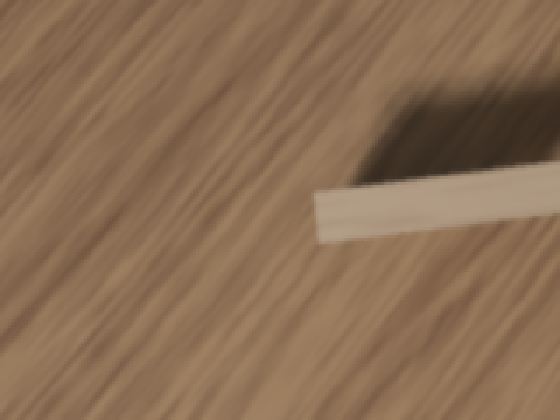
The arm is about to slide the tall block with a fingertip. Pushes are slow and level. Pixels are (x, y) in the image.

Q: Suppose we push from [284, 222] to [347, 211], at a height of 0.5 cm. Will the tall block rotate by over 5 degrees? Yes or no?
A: No
